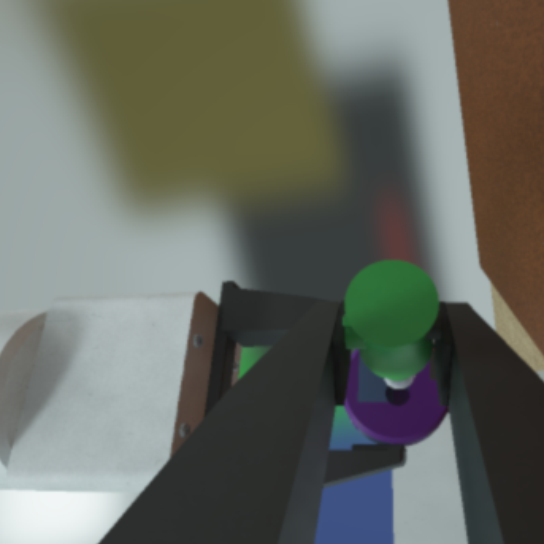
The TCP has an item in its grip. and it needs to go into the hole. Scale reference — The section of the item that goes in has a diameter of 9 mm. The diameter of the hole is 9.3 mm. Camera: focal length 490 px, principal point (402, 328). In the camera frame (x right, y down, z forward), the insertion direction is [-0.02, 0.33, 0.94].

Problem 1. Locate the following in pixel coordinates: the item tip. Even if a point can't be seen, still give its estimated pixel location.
(399, 373)

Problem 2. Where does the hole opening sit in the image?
(397, 393)

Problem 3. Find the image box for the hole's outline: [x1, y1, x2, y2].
[385, 381, 410, 405]

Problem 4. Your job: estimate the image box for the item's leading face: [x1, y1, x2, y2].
[384, 359, 413, 388]

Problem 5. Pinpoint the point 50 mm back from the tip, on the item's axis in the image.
(392, 308)

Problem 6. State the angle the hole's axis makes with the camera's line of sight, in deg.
12°

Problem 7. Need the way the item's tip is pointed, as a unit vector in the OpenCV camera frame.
[0.02, 0.33, 0.94]

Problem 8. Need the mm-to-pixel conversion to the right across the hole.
2.7

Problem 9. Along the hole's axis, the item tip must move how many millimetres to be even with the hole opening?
Can't tell exactly from nearly end-on: roughly 40 to 59 mm. A side view would settle it.

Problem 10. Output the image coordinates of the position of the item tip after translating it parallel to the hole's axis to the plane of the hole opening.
(397, 402)

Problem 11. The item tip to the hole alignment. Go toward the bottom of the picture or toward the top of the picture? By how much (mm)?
Up, 3.5 mm

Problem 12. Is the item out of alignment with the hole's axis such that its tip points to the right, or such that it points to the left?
Right

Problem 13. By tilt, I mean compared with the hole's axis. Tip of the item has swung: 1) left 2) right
2
